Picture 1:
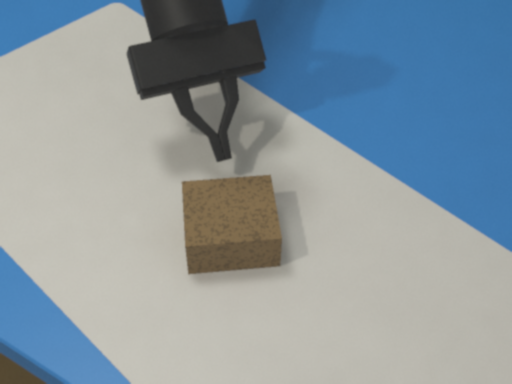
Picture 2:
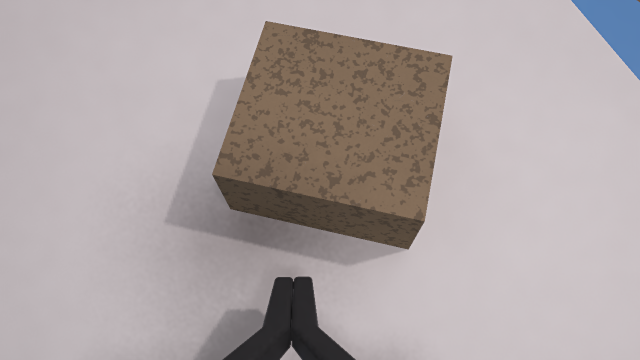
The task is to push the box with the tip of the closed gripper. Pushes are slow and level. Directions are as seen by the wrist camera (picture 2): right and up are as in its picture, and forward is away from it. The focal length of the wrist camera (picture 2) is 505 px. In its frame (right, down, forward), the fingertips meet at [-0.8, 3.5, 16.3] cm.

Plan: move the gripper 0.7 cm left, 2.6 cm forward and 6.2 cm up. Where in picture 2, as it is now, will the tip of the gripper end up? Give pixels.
[277, 108]

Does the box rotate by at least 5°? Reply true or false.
true

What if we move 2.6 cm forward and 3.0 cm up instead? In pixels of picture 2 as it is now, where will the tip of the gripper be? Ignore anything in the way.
[297, 194]
